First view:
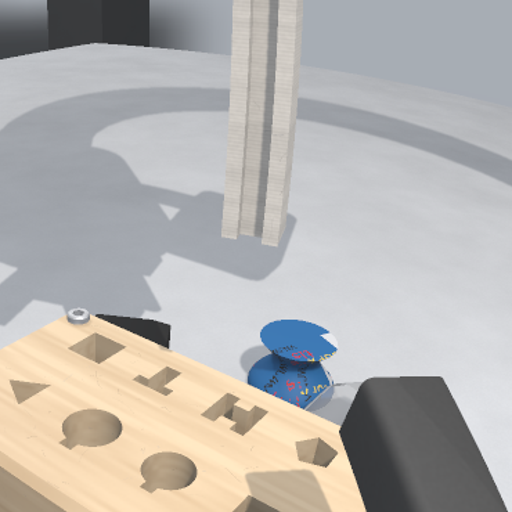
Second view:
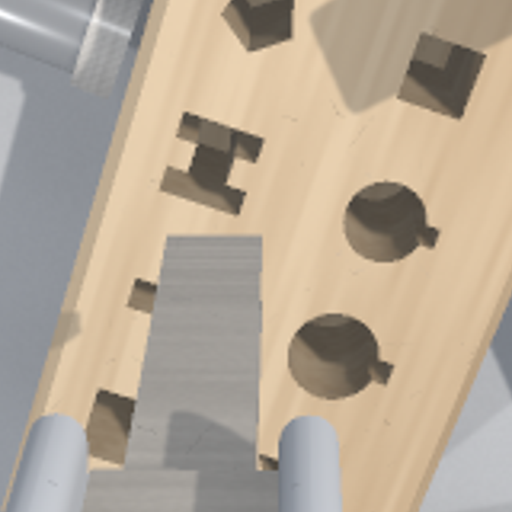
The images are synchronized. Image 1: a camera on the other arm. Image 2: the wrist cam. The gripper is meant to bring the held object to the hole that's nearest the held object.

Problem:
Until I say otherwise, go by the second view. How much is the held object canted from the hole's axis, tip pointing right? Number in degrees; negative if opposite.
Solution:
0
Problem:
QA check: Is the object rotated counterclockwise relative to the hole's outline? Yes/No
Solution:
Yes
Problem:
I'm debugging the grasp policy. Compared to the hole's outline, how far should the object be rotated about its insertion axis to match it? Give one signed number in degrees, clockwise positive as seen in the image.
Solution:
19°
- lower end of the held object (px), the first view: (254, 231)
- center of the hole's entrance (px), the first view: (235, 413)
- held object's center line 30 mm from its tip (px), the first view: (267, 59)
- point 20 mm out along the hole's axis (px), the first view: (247, 329)
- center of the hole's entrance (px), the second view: (211, 164)
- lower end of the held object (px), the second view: (214, 281)
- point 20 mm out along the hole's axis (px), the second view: (204, 214)
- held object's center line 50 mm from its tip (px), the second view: (192, 498)
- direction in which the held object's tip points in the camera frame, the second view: [0.02, -0.48, 0.87]
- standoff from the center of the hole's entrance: 40 mm
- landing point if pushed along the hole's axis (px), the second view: (226, 169)
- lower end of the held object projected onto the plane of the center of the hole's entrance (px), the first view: (230, 417)
